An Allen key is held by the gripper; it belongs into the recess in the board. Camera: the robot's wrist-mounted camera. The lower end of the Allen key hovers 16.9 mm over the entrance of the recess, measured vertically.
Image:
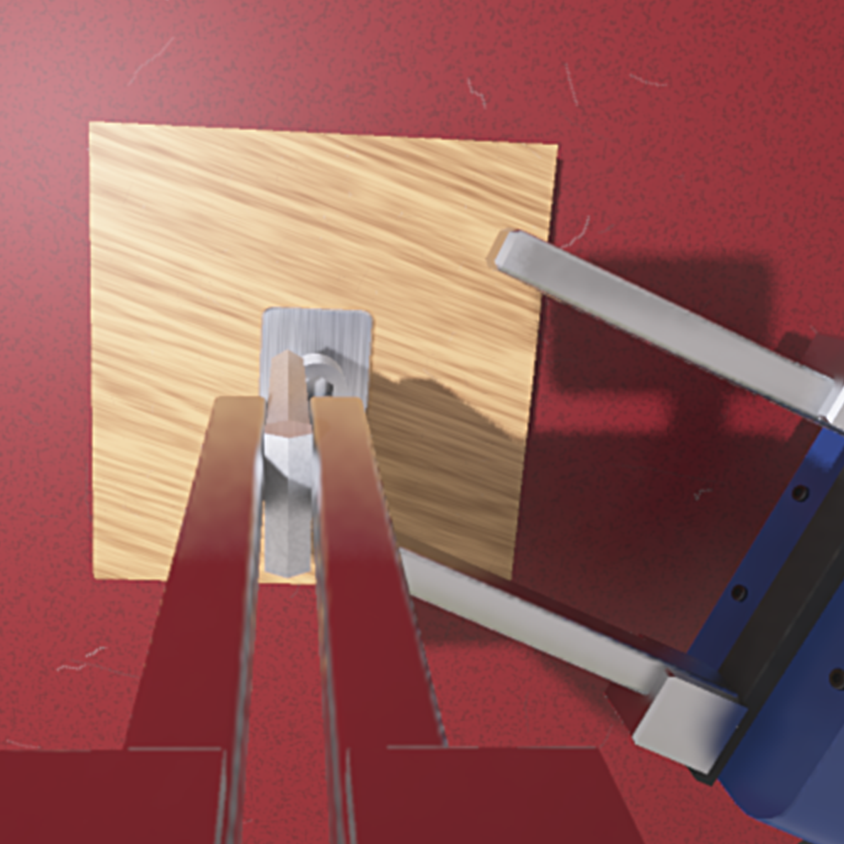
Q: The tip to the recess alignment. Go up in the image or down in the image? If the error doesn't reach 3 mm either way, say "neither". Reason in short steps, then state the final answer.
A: Tip at [287, 366], recess at [317, 393]
Gap along the axis ≈ 16.9 mm
Pushed straight in, it lands at [287, 352]
Its miss has a component of 40.6 px up in the image
Scale that way ≈ 3.54 px/mm
Offset = 40.6 / 3.54 = 11.5 mm
So: Down

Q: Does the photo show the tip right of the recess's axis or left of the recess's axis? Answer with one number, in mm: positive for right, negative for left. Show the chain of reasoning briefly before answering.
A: Tip at [287, 366], recess at [317, 393]
Gap along the axis ≈ 16.9 mm
Pushed straight in, it lands at [287, 352]
Its miss has a component of 30.0 px left
Scale that way ≈ 3.63 px/mm
Offset = 30.0 / 3.63 = 8.3 mm
So: -8.3

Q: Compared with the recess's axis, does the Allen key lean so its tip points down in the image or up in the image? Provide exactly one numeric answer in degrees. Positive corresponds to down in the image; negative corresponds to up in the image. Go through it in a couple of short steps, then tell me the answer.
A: Tip at [287, 366]
50 mm back along its center line: [288, 435]
If it were straight, that would be at [289, 427]
The difference has a component of 8.1 px down in the image
At about 5.22 px/mm, that's 8.1 / 5.22 = 1.6 mm
Its back end leans asin(1.6 / 50) = 2° that way, so its tip points up in the image
So: -2

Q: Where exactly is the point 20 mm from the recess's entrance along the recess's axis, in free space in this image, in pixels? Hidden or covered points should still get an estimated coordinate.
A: [320, 414]
